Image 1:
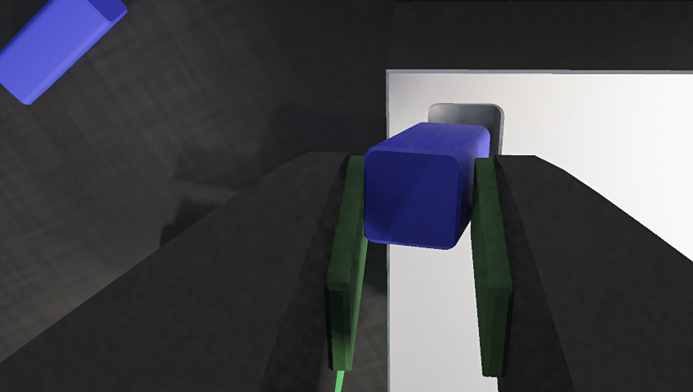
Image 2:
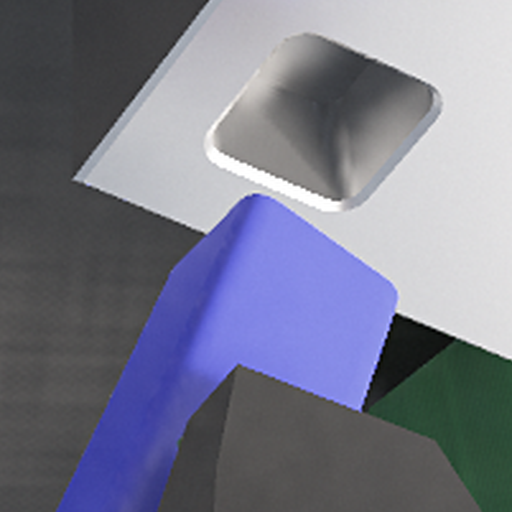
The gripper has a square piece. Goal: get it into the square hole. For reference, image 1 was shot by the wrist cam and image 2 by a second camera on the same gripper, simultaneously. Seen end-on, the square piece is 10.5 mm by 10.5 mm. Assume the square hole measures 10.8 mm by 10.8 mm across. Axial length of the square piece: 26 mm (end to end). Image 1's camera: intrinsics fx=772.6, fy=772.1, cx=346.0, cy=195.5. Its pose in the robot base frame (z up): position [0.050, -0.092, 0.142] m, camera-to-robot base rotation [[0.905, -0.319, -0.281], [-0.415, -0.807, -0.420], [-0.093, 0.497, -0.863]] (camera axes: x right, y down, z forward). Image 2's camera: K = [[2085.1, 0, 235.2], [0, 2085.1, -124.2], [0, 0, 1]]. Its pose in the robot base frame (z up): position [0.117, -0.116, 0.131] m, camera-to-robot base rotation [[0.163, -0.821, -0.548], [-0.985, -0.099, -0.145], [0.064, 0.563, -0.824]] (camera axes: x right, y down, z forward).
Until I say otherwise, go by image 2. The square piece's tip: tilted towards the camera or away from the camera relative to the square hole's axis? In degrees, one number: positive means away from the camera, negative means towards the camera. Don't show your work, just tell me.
3
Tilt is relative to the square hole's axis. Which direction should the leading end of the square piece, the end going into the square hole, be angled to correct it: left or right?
left
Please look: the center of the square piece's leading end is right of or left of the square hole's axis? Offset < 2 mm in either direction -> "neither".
Left
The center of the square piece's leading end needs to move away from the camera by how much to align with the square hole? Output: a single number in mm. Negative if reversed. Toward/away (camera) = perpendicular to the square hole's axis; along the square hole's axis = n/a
-0.3
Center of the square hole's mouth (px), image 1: (463, 139)
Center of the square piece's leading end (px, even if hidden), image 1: (449, 161)
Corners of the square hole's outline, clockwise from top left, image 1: (428, 105), (502, 106), (497, 171), (426, 170)
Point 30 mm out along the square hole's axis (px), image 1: (472, 250)
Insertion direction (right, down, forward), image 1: [0.09, -0.50, 0.86]
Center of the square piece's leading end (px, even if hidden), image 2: (284, 282)
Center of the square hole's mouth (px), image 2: (323, 125)
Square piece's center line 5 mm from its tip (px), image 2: (258, 345)
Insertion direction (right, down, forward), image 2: [-0.06, -0.56, 0.82]
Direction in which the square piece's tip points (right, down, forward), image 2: [0.30, -0.53, 0.79]
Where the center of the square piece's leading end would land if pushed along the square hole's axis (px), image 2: (267, 136)
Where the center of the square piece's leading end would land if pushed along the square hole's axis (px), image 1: (447, 124)
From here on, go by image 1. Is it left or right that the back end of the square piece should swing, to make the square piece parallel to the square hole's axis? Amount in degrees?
9 degrees right
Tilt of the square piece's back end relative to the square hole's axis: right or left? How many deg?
9 degrees left
